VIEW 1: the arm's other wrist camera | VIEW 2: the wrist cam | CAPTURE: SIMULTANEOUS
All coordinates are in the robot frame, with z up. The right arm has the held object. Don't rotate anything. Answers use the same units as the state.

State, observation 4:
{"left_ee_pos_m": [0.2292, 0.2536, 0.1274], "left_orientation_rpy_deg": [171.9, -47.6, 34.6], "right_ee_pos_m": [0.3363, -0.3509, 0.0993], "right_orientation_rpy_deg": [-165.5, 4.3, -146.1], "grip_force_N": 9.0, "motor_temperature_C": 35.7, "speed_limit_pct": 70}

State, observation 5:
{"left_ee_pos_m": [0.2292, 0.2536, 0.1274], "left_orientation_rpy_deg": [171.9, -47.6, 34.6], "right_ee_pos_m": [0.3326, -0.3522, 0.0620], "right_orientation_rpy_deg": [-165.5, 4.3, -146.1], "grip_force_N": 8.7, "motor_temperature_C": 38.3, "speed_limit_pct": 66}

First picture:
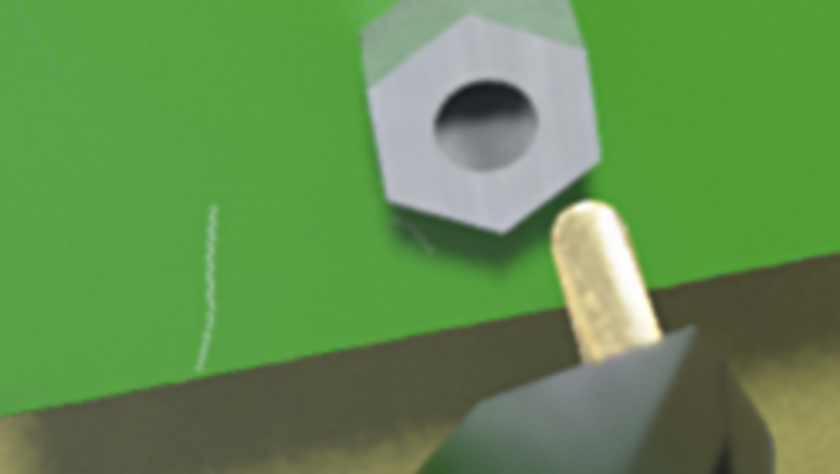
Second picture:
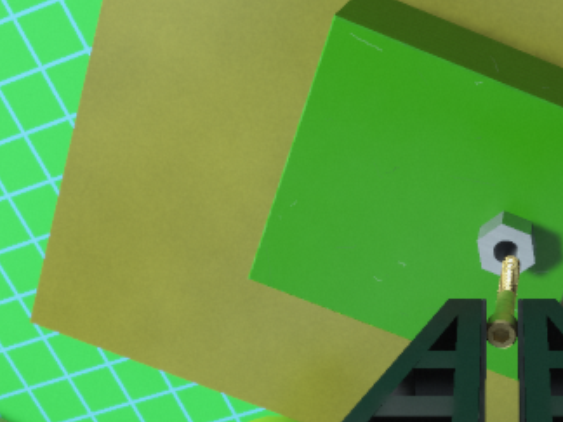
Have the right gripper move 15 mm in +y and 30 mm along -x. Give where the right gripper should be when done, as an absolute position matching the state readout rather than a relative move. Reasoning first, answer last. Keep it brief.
Now at [0.3326, -0.3522, 0.0620]
Move by [-0.0300, 0.0150, 0.0000]
x: 0.3326 - 0.0300 = 0.3026
y: -0.3522 + 0.0150 = -0.3372
z: 0.0620 + 0.0000 = 0.0620
=> [0.3026, -0.3372, 0.0620]
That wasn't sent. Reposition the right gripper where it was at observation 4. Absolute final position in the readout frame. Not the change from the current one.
[0.3363, -0.3509, 0.0993]
